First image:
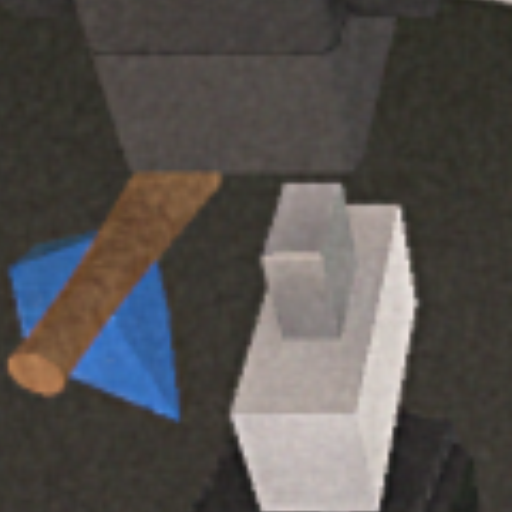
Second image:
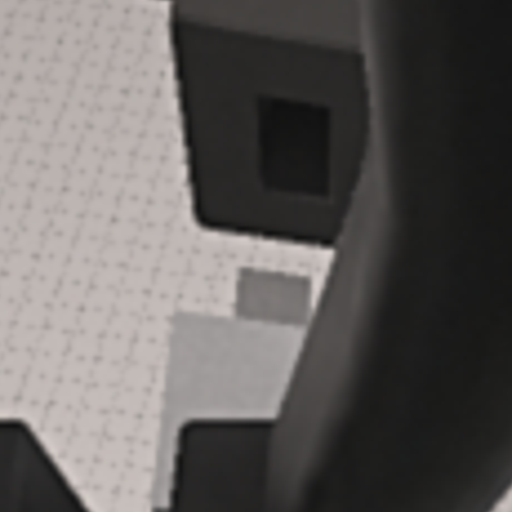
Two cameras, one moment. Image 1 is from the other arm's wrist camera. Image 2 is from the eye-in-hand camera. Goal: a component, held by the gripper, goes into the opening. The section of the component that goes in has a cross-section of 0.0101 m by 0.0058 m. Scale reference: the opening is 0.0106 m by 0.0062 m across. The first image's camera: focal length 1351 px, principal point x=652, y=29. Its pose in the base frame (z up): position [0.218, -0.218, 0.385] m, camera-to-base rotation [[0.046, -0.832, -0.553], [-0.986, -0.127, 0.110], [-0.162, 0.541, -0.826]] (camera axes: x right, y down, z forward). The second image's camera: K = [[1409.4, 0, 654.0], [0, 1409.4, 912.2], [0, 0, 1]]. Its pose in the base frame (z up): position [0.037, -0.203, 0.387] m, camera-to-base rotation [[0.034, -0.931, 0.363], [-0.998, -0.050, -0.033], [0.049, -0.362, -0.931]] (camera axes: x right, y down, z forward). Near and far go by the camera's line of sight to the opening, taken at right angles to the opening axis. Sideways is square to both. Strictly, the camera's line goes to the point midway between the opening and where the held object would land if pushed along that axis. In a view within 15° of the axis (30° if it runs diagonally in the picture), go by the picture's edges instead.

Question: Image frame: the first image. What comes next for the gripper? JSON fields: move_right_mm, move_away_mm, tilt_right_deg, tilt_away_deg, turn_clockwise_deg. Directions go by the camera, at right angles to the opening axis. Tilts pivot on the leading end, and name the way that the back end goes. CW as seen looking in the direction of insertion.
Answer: {"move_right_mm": 0.1, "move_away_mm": 0.0, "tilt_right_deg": 0, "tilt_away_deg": 0, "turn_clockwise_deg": 0}

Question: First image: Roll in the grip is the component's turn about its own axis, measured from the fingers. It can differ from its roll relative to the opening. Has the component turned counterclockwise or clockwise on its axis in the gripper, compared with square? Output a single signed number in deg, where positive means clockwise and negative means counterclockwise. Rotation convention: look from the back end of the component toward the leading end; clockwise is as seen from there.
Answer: 13
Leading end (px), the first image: x=302, y=218
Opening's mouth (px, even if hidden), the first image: x=273, y=84
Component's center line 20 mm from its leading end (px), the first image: x=332, y=350
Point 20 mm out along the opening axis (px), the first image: x=308, y=239
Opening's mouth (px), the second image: x=294, y=151
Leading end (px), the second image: x=277, y=311
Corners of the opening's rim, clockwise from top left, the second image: x=255, y=96, x=330, y=109, x=331, y=201, x=261, y=190
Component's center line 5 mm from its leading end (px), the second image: x=273, y=360
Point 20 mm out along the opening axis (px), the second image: x=276, y=340
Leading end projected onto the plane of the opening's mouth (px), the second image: x=293, y=151
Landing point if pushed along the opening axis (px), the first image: x=272, y=84
